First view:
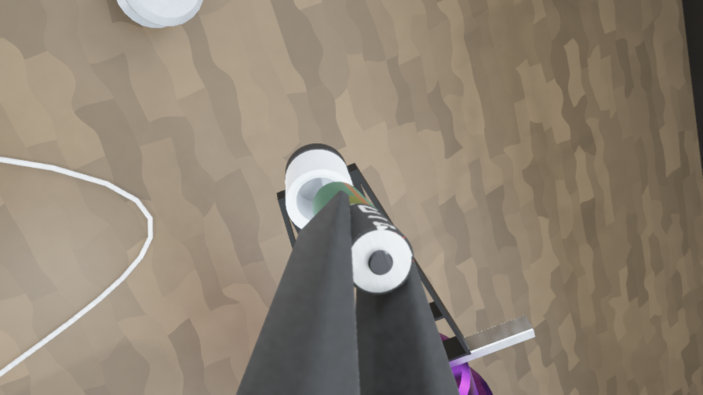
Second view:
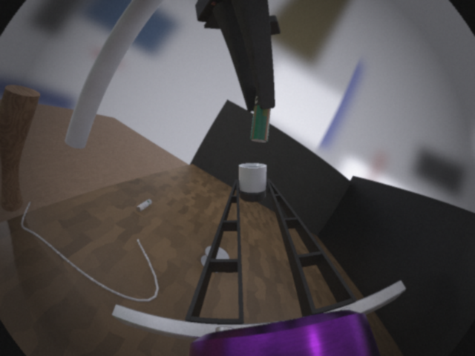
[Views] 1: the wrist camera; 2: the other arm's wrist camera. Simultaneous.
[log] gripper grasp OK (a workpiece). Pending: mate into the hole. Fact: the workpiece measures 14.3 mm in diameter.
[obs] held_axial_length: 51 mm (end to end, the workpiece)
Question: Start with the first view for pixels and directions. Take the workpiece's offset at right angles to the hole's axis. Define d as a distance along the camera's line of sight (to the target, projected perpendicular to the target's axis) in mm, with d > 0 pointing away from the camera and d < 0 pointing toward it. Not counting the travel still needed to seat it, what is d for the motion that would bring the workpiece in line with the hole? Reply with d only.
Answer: 7
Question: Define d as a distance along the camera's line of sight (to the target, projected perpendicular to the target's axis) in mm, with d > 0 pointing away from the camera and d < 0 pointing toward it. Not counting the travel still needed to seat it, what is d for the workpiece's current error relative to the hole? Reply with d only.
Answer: -7
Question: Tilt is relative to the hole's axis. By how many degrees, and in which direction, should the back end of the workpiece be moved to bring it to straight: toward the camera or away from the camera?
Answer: 10°, away from the camera
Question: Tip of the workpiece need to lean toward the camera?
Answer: Yes
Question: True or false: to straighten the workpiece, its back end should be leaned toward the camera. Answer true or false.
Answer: false
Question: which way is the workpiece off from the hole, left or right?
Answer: right
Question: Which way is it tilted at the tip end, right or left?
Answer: left
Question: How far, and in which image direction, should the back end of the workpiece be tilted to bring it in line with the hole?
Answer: 6° to the left
